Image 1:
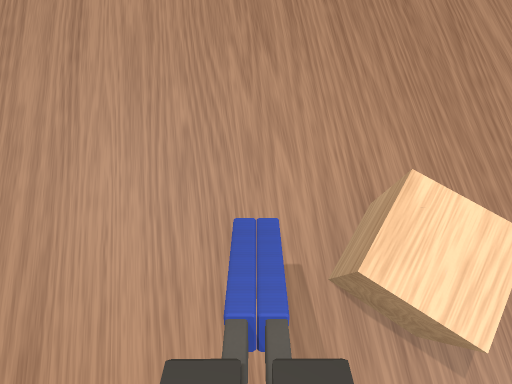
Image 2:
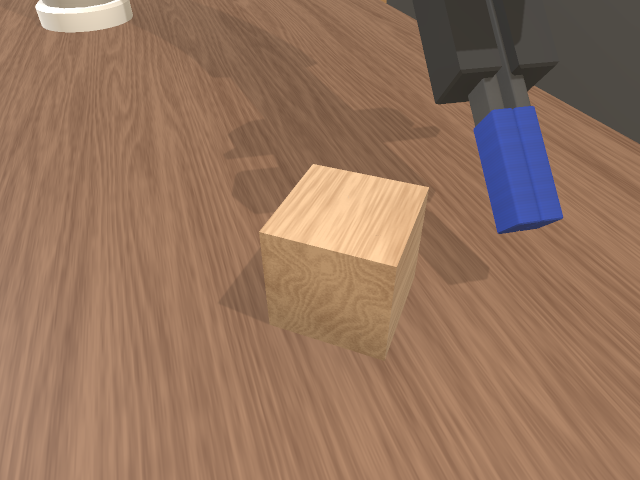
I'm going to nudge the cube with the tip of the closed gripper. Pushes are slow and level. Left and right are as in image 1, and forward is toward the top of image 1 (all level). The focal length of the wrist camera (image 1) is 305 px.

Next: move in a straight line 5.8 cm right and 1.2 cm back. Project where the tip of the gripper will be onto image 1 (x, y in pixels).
(410, 264)

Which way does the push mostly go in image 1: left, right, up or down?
right

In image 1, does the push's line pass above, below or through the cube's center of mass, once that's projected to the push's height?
Below it

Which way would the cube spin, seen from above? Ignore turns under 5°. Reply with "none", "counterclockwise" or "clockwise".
counterclockwise
